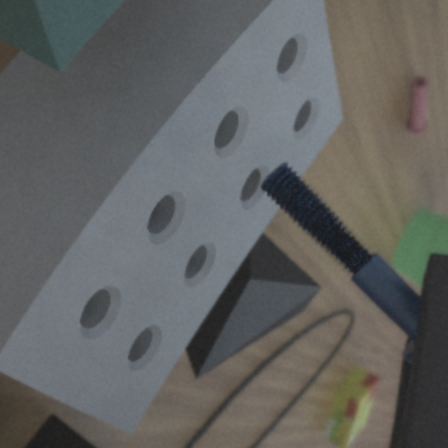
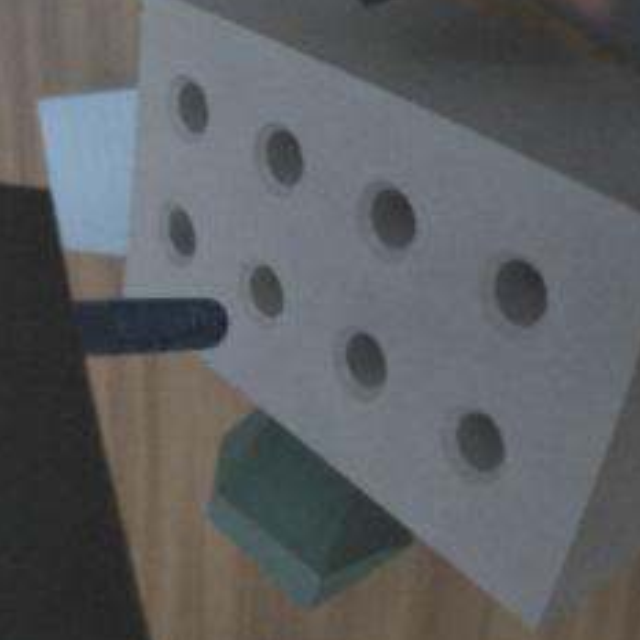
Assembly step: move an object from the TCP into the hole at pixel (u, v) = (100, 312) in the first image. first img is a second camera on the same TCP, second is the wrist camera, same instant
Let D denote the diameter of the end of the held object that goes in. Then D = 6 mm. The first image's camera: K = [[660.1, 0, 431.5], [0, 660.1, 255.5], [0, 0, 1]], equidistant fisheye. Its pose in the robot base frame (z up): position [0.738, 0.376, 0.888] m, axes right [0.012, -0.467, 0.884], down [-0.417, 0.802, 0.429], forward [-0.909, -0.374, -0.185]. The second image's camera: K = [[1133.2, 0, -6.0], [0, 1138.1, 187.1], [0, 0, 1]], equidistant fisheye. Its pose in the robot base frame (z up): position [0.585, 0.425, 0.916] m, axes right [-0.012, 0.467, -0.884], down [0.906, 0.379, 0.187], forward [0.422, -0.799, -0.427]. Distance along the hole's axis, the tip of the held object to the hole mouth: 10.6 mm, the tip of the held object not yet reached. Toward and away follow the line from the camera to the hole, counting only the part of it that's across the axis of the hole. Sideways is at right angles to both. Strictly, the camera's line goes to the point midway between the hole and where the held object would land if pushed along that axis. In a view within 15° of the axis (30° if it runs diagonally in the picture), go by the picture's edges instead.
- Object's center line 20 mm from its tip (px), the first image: (364, 266)

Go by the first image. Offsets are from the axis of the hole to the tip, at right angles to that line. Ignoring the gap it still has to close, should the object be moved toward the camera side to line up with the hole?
Yes
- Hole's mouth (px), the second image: (472, 445)
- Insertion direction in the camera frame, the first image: [-0.88, -0.43, 0.18]
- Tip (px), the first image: (273, 175)

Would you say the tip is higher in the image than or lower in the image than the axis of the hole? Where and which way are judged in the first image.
Higher

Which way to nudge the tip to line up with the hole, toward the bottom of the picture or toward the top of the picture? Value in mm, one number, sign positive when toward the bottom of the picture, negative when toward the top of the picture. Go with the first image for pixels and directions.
31.0

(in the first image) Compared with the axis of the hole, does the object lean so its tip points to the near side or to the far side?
Near side

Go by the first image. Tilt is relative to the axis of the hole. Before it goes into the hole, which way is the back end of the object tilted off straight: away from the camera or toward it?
The back end is tilted 18° away from the camera.
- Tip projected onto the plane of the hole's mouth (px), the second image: (278, 300)
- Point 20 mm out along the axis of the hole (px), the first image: (203, 380)

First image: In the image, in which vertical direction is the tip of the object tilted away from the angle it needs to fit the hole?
Up

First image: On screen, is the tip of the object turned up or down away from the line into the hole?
up
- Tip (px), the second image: (208, 323)
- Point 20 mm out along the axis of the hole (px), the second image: (332, 515)
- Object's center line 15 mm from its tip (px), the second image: (128, 326)
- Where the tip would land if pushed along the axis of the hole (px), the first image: (220, 149)

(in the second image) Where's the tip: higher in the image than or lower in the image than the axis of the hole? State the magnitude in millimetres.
23.0 mm higher

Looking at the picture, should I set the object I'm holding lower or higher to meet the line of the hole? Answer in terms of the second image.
lower
